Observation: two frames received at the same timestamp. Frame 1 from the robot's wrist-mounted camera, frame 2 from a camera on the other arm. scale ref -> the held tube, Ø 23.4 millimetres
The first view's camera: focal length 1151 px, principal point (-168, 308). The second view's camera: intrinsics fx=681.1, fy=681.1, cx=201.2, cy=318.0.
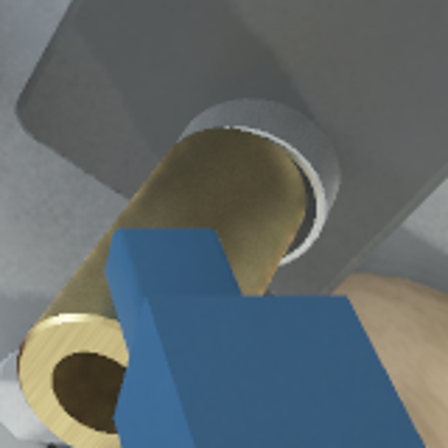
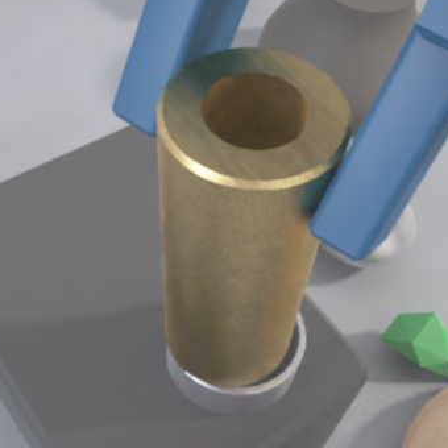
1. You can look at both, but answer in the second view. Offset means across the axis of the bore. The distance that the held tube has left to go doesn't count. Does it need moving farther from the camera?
Yes.
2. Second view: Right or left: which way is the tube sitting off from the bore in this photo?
left
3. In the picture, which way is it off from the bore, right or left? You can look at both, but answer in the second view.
left
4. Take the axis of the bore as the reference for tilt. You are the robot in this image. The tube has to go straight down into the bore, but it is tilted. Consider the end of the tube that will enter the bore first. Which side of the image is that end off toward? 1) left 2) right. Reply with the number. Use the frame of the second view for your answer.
2
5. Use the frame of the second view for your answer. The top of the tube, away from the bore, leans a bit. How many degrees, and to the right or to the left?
2° to the left
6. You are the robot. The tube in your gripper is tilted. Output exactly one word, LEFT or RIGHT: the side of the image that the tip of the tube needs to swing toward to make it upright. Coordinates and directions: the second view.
LEFT
